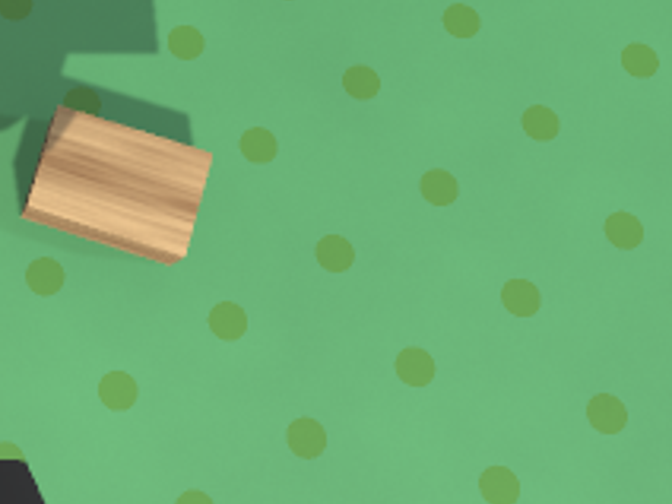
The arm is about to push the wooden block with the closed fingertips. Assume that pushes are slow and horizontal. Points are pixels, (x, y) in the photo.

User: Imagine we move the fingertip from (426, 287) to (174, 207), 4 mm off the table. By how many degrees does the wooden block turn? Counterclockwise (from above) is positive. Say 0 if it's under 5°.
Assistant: 0
